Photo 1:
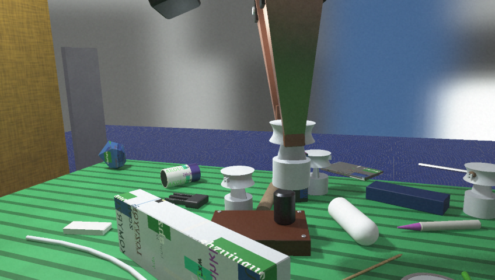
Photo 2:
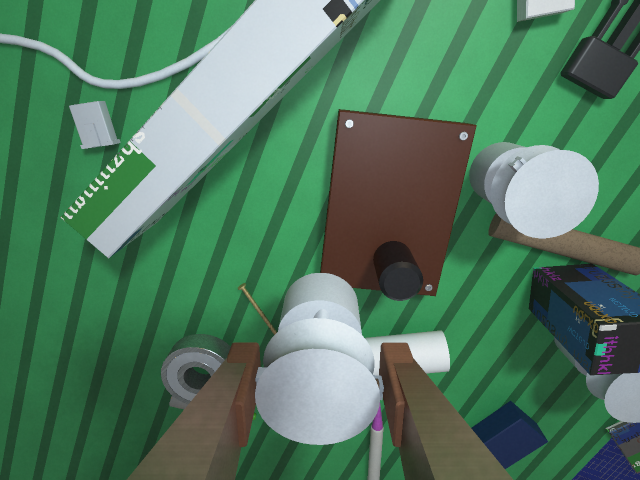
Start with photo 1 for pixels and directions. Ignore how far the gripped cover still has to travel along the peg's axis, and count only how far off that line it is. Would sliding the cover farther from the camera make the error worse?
No
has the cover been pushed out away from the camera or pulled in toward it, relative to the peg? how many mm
pulled in toward the camera, 36.4 mm
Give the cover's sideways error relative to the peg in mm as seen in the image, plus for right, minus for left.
+5.8 mm
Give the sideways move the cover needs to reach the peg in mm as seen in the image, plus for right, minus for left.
-5.8 mm
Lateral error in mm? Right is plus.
5.8 mm
